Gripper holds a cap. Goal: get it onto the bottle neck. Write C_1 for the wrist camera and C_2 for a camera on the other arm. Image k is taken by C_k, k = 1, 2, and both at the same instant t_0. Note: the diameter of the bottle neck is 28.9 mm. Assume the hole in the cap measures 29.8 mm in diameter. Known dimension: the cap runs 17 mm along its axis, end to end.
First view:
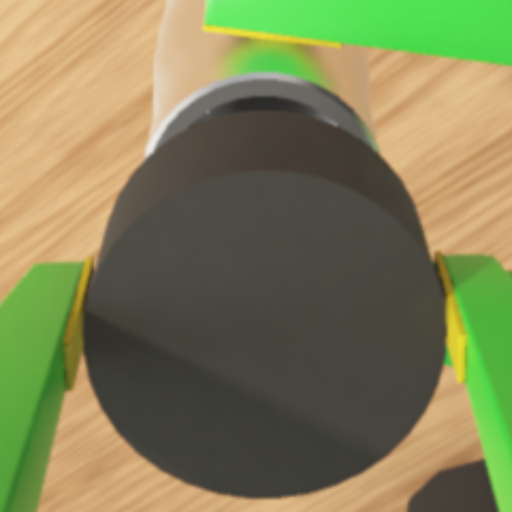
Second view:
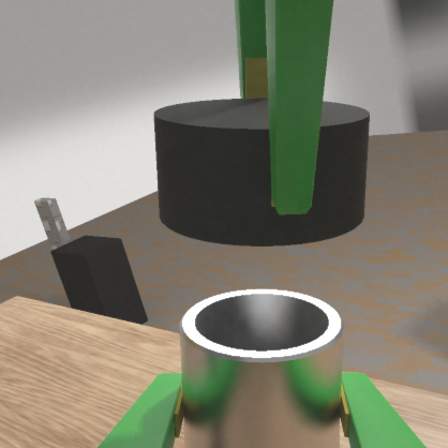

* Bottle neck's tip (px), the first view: [263, 191]
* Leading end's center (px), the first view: [264, 262]
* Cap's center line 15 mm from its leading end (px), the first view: [265, 332]
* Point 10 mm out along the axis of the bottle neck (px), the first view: [264, 226]
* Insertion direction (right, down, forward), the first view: [-0.03, -0.28, 0.96]
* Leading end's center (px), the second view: [261, 214]
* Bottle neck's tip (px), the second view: [261, 319]
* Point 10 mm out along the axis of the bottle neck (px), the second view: [261, 266]
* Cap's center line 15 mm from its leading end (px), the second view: [261, 122]
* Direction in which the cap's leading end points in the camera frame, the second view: [0.00, 0.93, 0.36]
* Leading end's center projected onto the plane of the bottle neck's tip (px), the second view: [261, 319]
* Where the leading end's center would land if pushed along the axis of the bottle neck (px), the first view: [263, 191]

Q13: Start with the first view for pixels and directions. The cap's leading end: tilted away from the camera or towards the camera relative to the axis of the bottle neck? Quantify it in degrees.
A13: 0.0 degrees
